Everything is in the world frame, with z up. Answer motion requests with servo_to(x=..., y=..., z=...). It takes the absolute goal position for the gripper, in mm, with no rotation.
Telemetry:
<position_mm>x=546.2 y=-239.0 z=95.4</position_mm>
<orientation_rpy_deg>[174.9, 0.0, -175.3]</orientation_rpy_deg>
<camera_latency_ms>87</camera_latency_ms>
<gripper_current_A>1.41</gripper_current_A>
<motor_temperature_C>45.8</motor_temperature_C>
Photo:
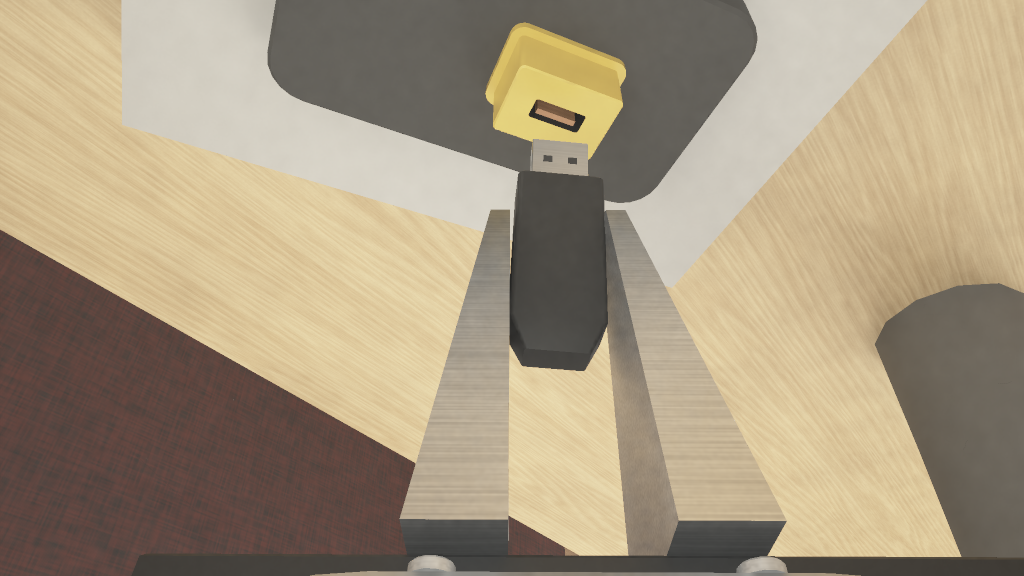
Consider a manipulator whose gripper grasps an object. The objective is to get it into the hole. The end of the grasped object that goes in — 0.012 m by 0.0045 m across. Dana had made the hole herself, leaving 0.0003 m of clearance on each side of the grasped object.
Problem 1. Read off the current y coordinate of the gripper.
-239.0 mm
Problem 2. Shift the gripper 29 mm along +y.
servo_to(x=546.2, y=-210.0, z=95.4)
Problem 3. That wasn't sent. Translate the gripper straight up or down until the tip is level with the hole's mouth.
servo_to(x=546.2, y=-239.0, z=83.6)
